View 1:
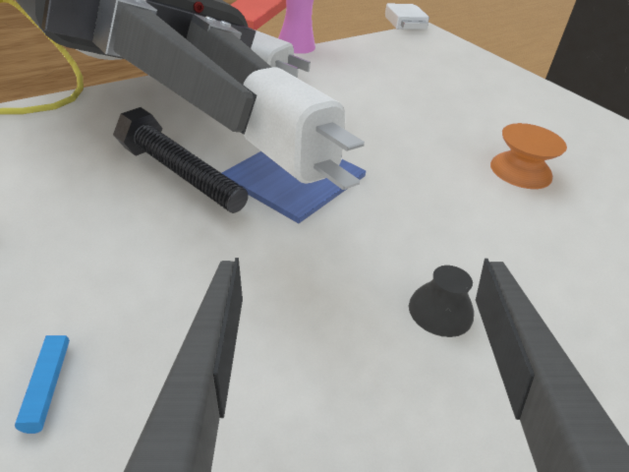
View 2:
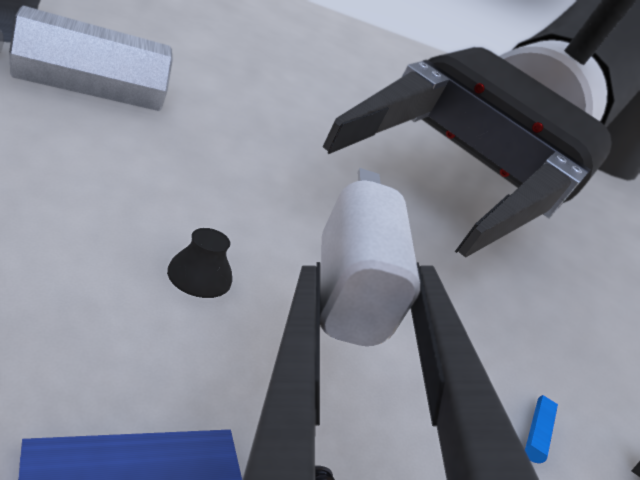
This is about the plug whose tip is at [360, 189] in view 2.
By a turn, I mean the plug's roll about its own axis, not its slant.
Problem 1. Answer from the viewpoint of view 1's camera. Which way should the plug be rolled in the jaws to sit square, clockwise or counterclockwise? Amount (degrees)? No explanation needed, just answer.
Clockwise, 20°
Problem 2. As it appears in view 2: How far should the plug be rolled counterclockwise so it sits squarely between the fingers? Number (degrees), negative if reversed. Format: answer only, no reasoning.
20
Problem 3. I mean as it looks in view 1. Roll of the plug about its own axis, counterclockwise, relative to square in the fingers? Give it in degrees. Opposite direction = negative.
20
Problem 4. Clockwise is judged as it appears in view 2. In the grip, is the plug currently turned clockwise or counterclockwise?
Clockwise
